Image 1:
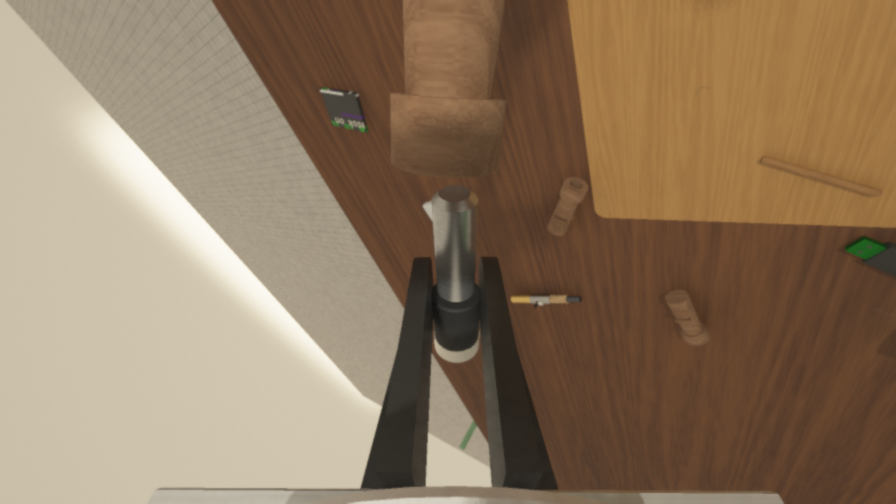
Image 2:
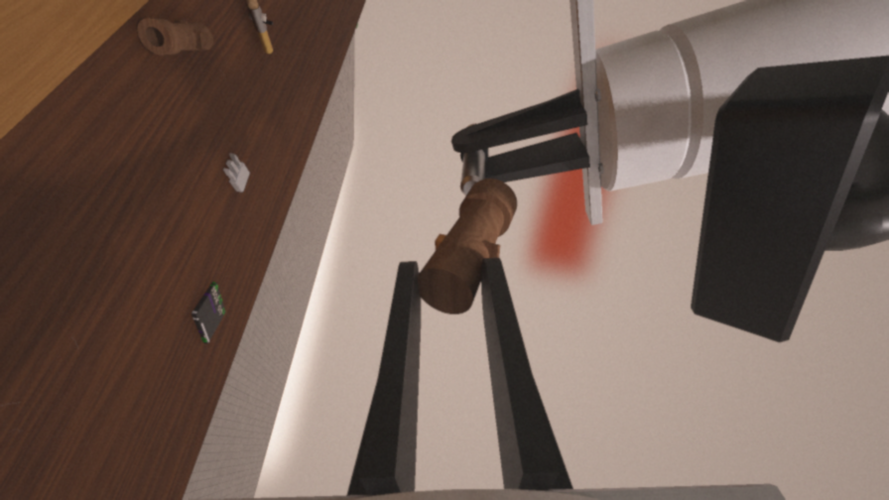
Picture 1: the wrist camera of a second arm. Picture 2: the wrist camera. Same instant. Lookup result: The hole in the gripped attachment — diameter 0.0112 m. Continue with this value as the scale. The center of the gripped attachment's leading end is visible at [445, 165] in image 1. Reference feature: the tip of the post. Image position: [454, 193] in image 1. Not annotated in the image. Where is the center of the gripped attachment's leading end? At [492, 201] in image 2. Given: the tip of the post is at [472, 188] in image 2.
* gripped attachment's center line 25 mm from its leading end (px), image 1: [453, 10]
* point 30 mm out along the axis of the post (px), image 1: [452, 45]
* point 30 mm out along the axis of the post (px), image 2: [469, 228]
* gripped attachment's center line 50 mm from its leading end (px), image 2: [448, 282]
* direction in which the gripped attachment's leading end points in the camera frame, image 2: [0.37, -0.60, 0.71]
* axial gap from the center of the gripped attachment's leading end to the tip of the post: 11.2 mm
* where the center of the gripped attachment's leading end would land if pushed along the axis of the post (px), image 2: [492, 187]
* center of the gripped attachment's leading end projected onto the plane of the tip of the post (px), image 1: [446, 213]
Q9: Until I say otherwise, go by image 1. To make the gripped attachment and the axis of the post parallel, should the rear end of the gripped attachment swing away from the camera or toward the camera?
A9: toward
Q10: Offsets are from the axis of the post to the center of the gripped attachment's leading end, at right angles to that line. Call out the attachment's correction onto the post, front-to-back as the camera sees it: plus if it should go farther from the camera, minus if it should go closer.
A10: +8.4 mm
